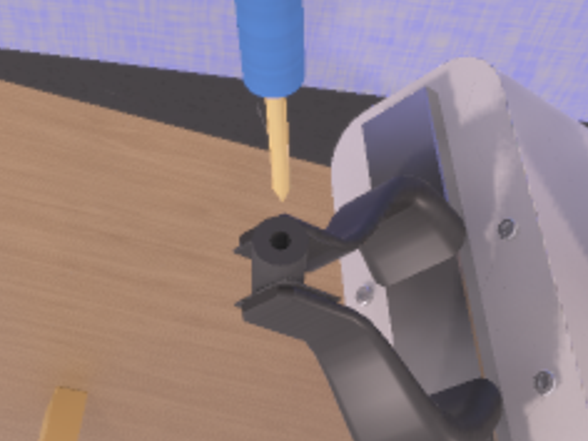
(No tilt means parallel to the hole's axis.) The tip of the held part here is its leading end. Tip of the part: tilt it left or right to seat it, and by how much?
Left by 4°
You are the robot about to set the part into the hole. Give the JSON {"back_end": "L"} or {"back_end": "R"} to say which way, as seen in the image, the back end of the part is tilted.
{"back_end": "L"}
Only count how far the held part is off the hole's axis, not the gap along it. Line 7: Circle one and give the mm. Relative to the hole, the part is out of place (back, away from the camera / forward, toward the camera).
Forward, toward the camera, 9.3 mm
